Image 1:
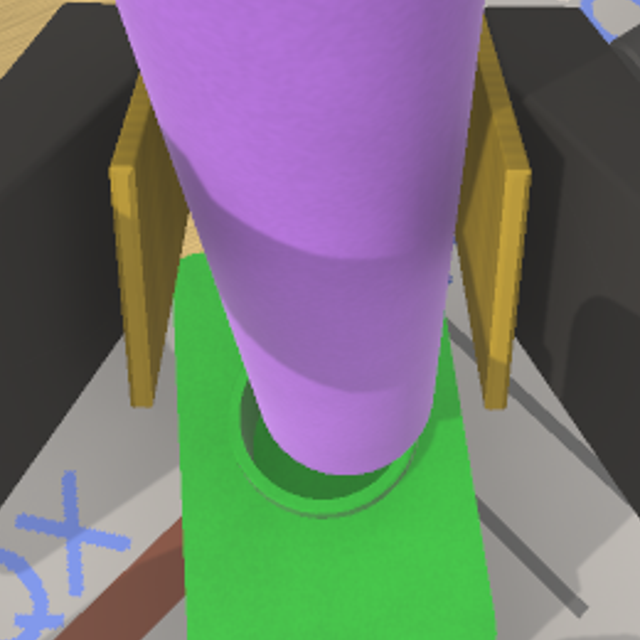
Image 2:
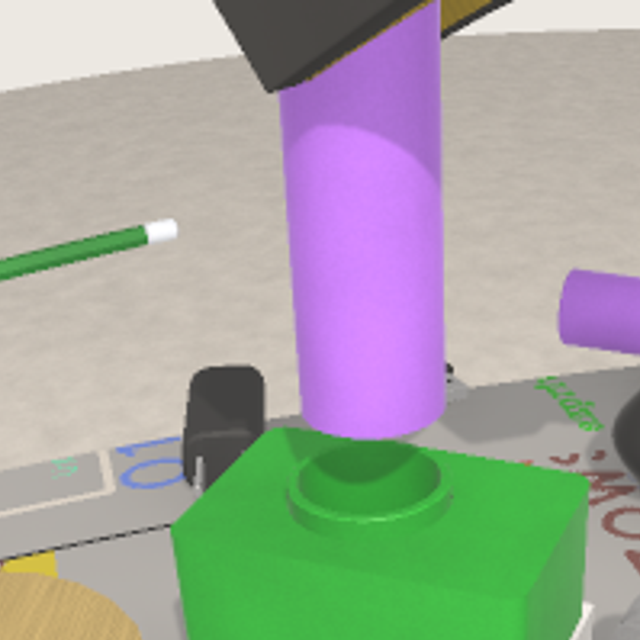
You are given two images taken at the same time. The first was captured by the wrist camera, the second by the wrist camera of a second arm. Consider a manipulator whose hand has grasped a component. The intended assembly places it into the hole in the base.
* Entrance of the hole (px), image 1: (323, 412)
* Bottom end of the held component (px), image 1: (345, 384)
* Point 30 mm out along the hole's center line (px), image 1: (313, 356)
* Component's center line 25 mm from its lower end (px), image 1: (340, 332)
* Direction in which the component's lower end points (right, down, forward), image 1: [0.04, 0.50, 0.87]
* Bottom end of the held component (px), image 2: (373, 405)
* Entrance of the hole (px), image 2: (369, 477)
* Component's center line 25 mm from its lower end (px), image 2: (367, 282)
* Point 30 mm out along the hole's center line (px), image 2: (361, 332)
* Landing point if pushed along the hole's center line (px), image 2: (376, 467)
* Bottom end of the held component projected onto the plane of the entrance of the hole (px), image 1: (348, 407)
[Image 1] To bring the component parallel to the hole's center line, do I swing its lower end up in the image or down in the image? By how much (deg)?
0 deg
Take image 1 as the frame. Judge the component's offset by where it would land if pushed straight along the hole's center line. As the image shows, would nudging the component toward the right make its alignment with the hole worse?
Yes
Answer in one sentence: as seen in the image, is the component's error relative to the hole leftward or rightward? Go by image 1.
Its error is rightward.
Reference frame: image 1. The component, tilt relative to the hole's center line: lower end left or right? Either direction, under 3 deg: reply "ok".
ok
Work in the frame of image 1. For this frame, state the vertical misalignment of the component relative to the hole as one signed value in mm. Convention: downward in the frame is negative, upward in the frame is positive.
+0.7 mm
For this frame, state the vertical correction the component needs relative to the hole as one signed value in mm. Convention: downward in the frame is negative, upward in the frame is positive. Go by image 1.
-0.7 mm
